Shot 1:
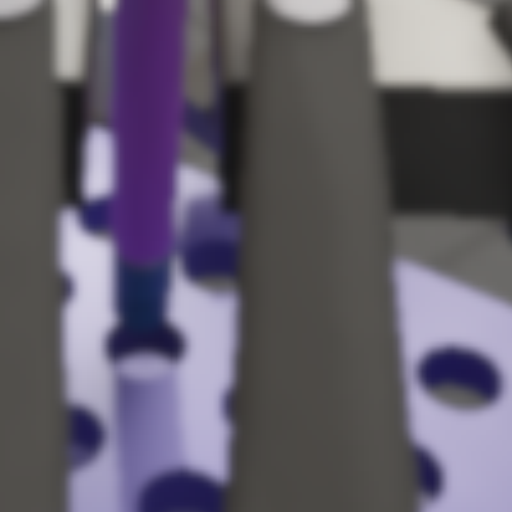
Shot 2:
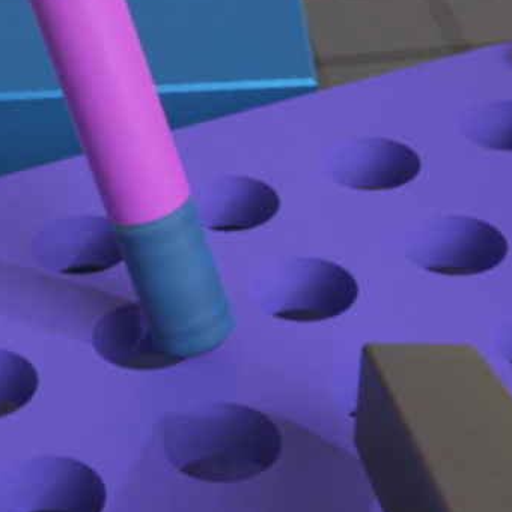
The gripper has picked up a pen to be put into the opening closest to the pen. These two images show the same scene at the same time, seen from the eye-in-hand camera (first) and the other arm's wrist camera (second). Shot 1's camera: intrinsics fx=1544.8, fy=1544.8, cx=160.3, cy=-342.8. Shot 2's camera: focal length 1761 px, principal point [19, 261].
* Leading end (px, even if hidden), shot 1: [140, 306]
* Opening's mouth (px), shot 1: [145, 345]
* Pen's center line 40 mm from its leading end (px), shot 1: [147, 96]
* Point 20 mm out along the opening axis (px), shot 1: [145, 204]
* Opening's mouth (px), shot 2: [146, 335]
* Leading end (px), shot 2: [197, 340]
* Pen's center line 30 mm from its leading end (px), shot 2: [94, 50]
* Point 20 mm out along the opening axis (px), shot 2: [137, 156]
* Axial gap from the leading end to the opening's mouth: 1 mm
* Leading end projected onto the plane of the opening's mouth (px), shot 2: [197, 349]
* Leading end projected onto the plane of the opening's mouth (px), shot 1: [140, 313]
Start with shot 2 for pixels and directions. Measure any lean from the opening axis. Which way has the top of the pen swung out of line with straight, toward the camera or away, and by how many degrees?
Away from the camera, 9°
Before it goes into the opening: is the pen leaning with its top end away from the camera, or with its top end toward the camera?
away
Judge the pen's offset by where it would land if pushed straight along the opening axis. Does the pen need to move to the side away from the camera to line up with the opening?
Yes
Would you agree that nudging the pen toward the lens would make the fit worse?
Yes
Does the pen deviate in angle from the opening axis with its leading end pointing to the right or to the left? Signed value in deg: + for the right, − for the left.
15
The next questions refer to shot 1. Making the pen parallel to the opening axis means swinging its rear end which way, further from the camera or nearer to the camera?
Further
